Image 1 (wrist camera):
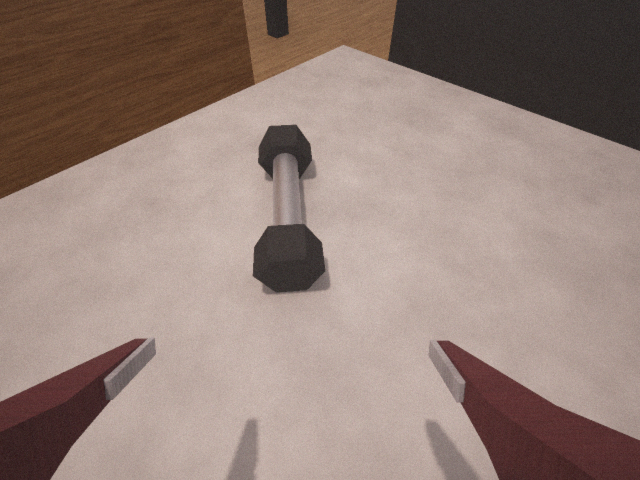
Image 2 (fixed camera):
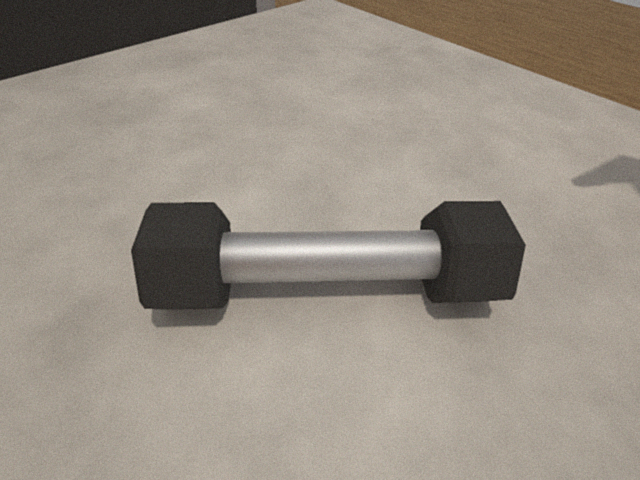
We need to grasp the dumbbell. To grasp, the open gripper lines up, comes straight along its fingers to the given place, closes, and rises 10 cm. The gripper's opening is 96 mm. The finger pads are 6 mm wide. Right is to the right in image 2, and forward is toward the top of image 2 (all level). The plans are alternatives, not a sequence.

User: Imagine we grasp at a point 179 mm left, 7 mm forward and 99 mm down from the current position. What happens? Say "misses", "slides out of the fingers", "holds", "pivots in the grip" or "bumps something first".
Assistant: holds

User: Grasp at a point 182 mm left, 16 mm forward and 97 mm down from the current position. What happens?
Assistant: It's held firmly, and lifts cleanly.

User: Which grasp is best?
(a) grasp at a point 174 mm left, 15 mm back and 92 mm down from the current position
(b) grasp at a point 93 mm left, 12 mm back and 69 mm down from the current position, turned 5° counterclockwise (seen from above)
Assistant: (a)

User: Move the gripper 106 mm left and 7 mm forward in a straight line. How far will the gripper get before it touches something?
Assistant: All the way

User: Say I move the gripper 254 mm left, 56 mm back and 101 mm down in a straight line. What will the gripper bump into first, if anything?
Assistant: The dumbbell
